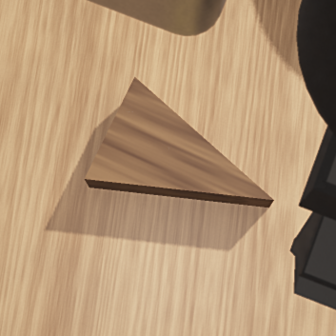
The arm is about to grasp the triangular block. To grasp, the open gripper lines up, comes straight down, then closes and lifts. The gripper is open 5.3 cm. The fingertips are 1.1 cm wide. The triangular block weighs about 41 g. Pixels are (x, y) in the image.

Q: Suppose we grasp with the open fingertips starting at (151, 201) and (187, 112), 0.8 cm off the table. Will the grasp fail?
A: No
